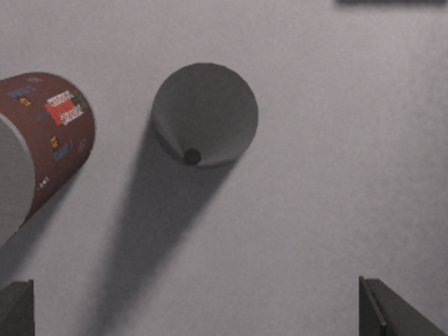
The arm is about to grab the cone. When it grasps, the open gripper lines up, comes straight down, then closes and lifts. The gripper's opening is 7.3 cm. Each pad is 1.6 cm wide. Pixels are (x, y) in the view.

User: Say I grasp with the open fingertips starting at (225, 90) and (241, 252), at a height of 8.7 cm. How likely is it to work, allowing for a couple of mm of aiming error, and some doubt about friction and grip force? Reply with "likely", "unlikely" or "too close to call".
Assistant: unlikely
